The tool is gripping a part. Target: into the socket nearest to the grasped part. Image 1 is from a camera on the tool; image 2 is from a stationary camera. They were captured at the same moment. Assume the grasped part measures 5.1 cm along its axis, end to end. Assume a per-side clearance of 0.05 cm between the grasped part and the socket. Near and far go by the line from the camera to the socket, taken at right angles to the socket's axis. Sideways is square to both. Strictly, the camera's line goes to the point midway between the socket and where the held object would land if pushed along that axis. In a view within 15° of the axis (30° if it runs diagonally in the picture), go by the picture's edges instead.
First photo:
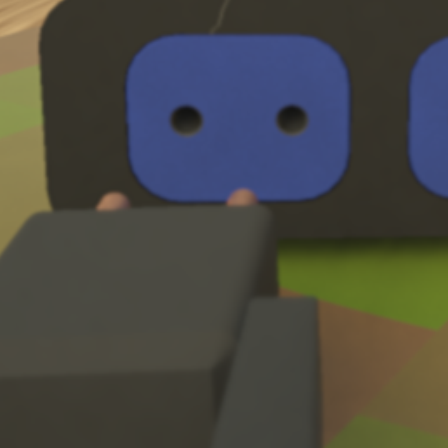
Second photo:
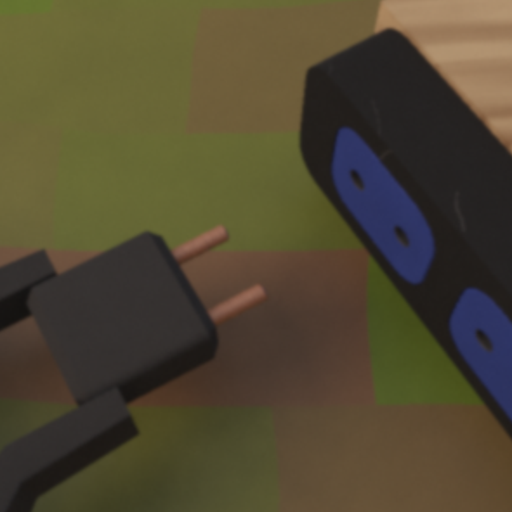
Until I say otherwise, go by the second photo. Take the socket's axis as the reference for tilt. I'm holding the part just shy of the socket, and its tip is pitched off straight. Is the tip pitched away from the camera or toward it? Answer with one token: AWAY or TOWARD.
TOWARD

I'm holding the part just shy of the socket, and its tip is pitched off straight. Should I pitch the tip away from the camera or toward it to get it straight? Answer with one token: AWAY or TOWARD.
AWAY

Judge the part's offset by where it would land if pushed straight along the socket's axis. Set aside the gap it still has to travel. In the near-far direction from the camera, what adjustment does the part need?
Move it nearer the camera.

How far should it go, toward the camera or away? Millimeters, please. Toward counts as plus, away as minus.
+2.0 mm

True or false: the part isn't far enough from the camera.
False

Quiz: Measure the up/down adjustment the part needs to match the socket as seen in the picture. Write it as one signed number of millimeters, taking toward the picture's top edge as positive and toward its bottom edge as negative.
-4.3 mm

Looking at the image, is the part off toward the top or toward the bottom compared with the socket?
It's off toward the top of the image.

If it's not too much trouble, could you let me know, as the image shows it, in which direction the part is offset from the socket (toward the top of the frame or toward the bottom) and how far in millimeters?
Toward the top of the frame, 4.3 mm
